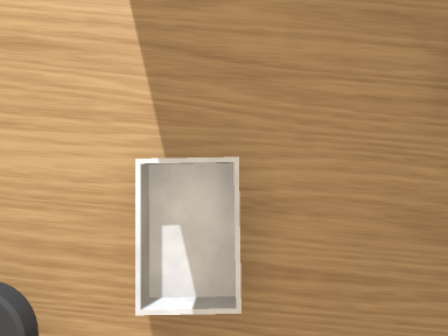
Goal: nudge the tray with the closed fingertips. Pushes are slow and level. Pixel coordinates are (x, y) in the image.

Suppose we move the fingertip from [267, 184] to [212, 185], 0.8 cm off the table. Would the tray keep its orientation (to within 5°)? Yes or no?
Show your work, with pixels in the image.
In the image, it goes mostly left.
The center of mass is at [191, 231].
The push's line passes above the center of mass.
Pushing left, above the center of mass, turns it counterclockwise.
Answer: No
